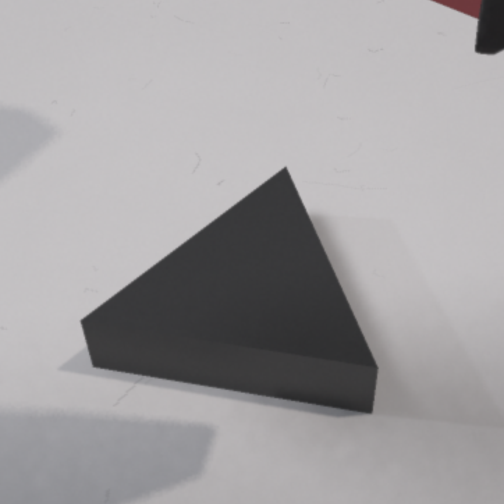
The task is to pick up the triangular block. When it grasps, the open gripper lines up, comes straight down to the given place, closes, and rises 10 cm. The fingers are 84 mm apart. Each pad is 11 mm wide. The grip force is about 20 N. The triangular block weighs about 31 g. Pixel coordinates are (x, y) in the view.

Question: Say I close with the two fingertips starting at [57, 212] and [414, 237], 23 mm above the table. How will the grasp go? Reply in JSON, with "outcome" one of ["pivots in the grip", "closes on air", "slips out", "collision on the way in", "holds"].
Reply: {"outcome": "closes on air"}
